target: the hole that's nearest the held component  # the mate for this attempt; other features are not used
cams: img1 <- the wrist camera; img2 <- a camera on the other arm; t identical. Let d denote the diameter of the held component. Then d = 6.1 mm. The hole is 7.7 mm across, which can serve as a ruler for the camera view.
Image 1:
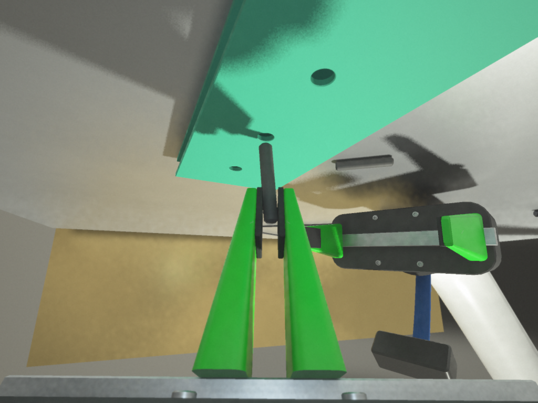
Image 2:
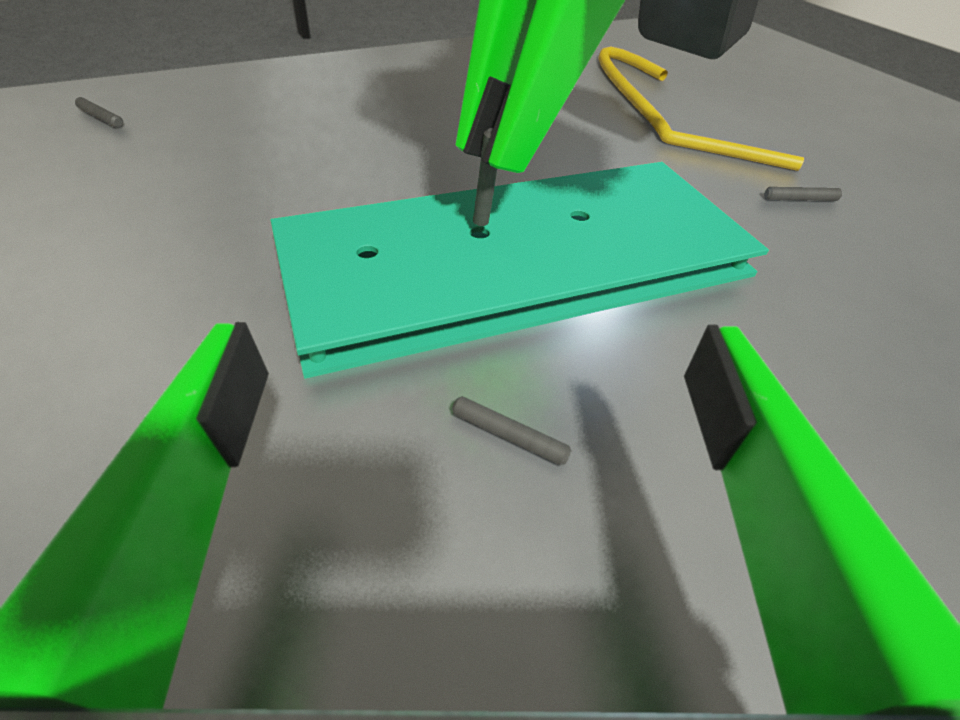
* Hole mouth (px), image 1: (265, 137)
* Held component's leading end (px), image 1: (265, 144)
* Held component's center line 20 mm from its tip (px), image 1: (268, 186)
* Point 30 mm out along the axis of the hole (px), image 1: (264, 200)
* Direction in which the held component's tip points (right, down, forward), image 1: [-0.07, -0.96, 0.26]
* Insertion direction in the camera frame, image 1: [0.01, -0.97, 0.26]
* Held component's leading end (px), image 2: (480, 223)
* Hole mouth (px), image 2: (479, 232)
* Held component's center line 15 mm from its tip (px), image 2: (485, 188)
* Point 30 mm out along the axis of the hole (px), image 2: (484, 157)
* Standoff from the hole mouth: 4 mm
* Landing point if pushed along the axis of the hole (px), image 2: (479, 231)
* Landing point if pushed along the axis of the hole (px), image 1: (265, 137)
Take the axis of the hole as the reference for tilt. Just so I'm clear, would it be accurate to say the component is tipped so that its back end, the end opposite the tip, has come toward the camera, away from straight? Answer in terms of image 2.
Yes
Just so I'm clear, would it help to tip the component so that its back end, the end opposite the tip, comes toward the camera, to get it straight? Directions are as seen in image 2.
No
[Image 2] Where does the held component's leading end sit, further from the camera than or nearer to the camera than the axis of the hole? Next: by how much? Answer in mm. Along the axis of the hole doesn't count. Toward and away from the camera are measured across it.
0 mm
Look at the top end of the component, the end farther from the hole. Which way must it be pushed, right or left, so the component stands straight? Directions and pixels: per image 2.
Left
